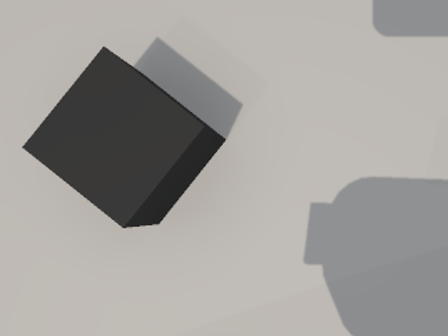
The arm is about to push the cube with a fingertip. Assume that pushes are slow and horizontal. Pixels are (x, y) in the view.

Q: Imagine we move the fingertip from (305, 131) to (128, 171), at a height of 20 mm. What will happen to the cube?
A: It slides, and turns clockwise by about 15° (seen from above).
